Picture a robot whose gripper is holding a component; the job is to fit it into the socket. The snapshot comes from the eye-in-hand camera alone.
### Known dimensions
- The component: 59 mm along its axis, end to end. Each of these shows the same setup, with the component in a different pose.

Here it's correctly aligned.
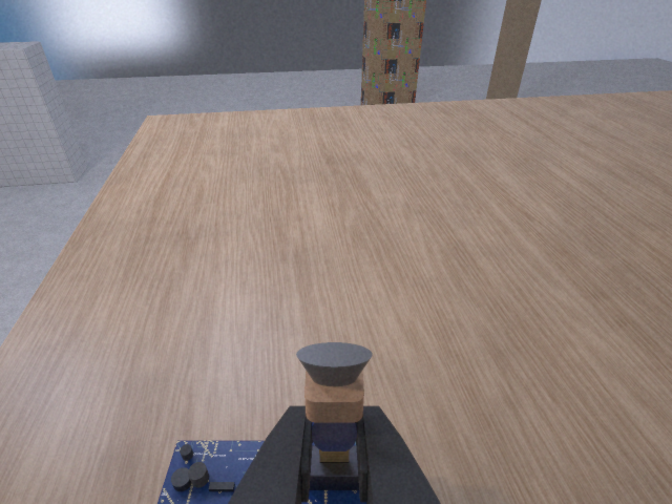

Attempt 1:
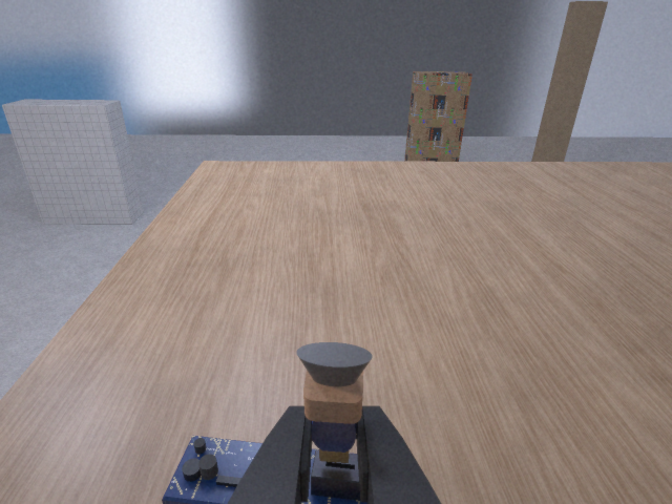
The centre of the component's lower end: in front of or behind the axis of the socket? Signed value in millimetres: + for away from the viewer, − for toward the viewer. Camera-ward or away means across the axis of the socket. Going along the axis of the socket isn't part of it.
+0.1
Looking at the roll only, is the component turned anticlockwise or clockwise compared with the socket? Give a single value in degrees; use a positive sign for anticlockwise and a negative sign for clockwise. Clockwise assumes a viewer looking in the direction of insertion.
+2
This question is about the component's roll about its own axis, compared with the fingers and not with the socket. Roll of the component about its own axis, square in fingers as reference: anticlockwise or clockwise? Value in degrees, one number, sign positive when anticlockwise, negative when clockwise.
-5
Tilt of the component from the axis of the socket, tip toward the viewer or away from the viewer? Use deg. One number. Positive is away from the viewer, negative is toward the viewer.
+8
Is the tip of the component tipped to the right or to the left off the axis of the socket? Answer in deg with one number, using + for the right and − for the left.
+1
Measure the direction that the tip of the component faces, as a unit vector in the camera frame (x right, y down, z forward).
[0.00, 0.81, 0.59]

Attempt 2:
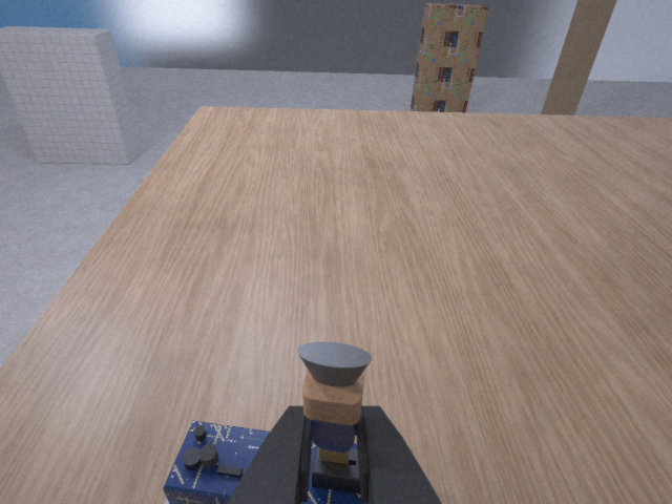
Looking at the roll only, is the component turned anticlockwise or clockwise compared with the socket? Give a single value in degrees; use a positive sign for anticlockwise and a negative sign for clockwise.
-2
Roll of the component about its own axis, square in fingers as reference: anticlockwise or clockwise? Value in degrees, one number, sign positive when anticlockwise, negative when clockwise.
-9
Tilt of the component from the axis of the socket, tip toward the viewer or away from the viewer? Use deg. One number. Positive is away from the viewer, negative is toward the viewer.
0
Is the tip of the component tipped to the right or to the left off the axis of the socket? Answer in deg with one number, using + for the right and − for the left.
+2
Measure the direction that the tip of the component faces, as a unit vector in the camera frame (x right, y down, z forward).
[0.00, 0.81, 0.59]

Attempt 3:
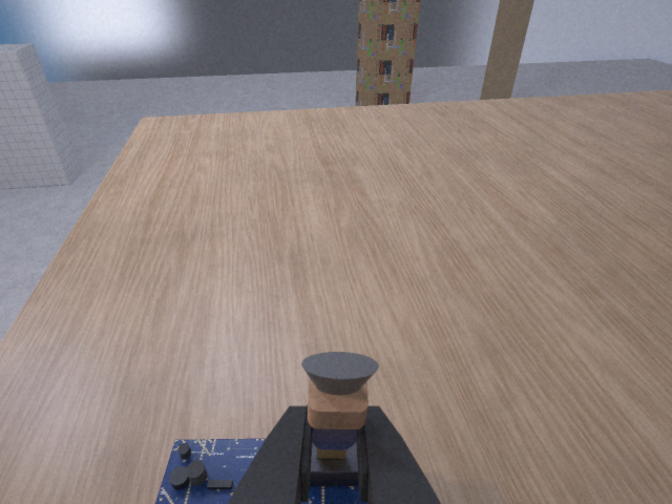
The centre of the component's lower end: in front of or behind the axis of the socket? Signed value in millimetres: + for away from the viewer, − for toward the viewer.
0.0
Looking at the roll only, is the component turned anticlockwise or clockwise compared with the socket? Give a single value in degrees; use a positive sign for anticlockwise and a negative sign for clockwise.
-1
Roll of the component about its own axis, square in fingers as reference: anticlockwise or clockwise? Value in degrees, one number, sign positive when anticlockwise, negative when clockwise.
0
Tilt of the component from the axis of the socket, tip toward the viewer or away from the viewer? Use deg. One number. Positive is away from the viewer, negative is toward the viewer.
+5
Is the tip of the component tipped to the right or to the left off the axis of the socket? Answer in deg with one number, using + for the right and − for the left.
-3
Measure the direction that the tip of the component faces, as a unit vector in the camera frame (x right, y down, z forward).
[-0.05, 0.76, 0.65]

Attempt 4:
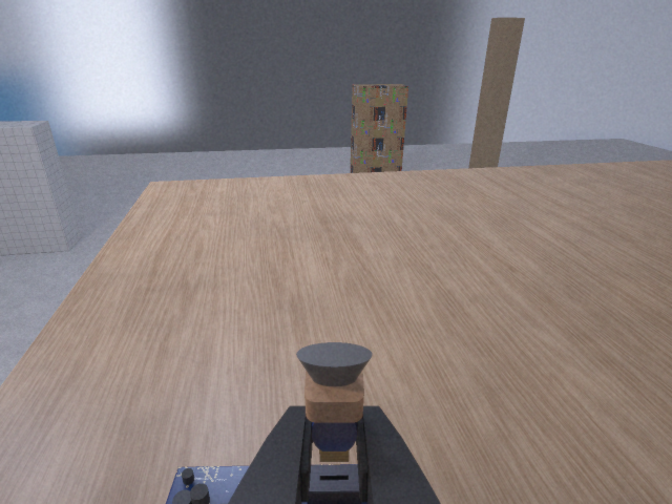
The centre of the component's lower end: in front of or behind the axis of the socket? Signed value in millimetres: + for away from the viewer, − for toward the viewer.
+0.1
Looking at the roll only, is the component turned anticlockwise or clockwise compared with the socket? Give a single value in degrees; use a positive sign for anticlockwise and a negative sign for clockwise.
-1
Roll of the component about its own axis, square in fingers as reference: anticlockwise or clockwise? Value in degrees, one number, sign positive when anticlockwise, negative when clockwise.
0
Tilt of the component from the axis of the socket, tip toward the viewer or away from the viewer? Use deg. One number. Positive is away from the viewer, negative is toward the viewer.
+10
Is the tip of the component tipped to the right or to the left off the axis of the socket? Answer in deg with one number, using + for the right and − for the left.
0
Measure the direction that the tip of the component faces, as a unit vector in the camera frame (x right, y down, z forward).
[0.00, 0.81, 0.59]

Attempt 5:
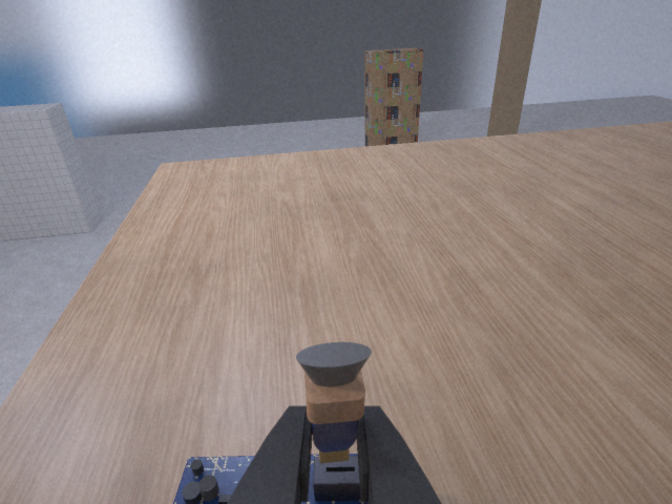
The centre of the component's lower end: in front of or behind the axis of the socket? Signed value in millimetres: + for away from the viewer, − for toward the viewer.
-0.4
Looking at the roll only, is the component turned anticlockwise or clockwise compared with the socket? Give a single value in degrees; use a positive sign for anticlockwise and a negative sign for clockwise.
+6
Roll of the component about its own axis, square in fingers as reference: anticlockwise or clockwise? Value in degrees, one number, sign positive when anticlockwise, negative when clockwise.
+6
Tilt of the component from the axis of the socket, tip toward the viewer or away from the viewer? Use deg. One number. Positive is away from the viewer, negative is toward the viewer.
+6
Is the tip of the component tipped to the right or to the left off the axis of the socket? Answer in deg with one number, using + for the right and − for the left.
-2
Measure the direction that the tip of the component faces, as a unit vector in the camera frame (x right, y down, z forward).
[0.00, 0.81, 0.59]
